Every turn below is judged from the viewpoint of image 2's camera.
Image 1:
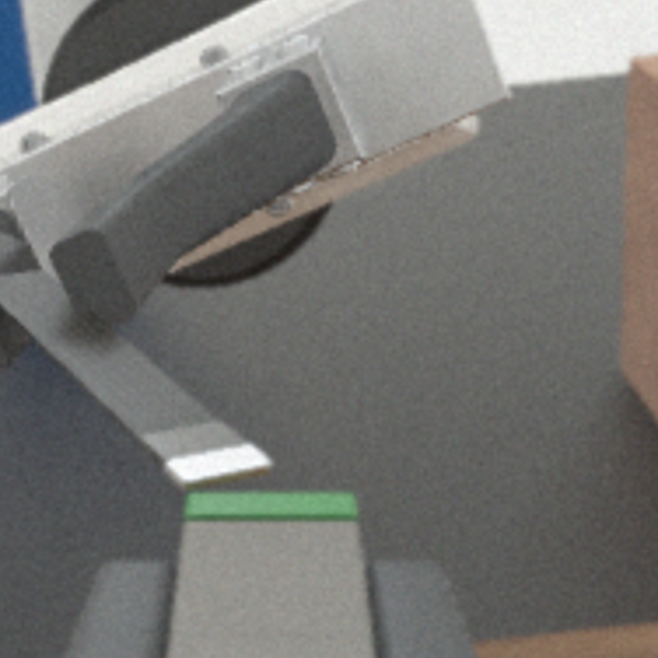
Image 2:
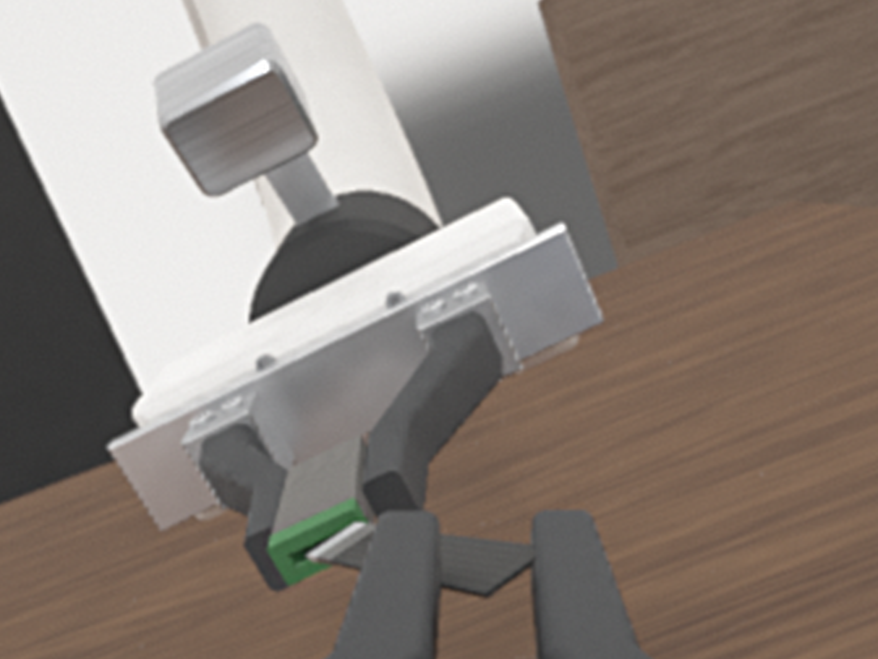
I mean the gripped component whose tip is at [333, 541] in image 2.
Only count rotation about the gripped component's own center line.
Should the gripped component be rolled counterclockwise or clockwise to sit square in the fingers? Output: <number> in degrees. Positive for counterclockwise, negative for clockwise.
-31
